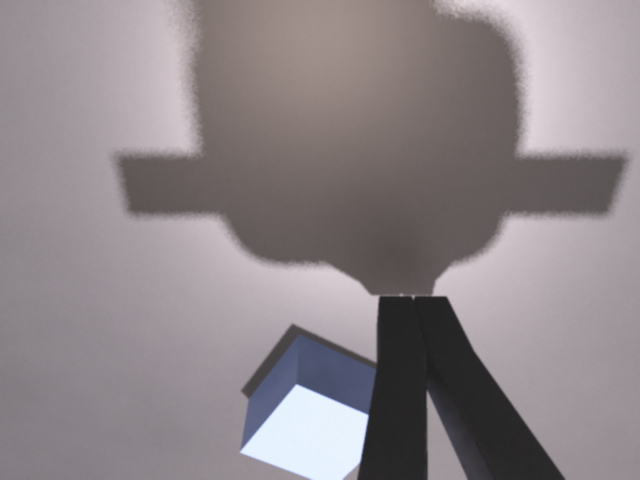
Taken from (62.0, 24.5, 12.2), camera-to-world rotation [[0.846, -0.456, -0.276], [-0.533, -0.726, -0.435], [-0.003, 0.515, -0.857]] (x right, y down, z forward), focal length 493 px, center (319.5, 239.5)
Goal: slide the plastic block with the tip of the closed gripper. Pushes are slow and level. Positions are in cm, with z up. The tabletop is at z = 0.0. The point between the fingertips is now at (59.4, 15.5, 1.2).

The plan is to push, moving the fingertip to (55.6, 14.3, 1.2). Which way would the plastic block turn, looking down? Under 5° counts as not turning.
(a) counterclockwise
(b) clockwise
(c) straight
a

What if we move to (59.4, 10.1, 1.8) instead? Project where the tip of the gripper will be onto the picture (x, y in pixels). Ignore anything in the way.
(490, 436)

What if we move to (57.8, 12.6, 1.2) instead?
(408, 391)
